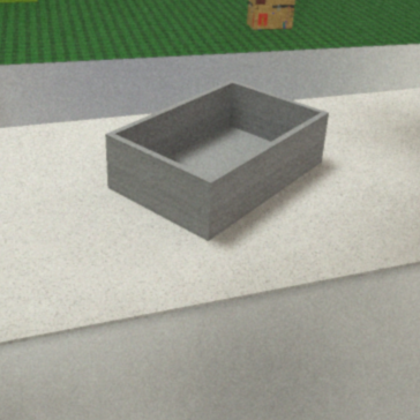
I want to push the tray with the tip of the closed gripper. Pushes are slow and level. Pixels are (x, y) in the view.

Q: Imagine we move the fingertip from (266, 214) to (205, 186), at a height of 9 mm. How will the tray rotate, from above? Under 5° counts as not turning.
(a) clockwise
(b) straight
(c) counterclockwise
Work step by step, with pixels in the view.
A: In the view, it goes mostly left.
The center of mass is at (221, 156). Projected to the push's height, it's at (220, 162).
The push's line passes below the center of mass.
Pushing left, below the center of mass, turns it clockwise.
Answer: a
